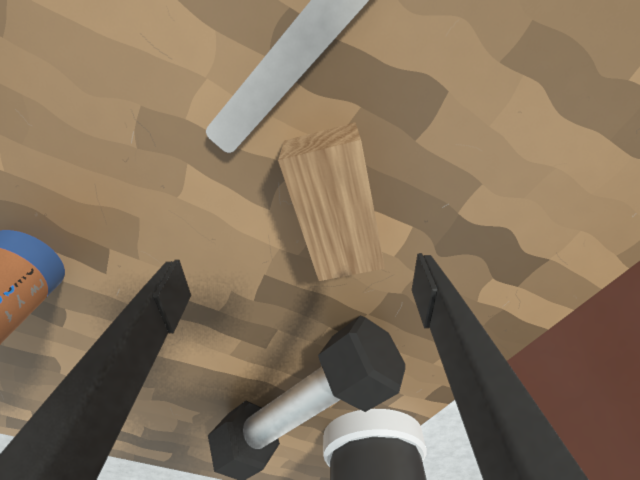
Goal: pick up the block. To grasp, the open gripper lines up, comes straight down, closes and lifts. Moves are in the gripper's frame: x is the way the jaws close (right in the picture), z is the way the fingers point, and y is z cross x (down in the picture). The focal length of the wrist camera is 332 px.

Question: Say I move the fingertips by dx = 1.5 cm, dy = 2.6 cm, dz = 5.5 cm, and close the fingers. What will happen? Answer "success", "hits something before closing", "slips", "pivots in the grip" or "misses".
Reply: success

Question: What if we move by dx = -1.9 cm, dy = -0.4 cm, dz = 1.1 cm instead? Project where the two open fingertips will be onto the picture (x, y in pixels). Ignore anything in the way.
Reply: [143, 251] and [357, 245]

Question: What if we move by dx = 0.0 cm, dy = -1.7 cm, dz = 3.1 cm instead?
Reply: [201, 194] and [400, 188]
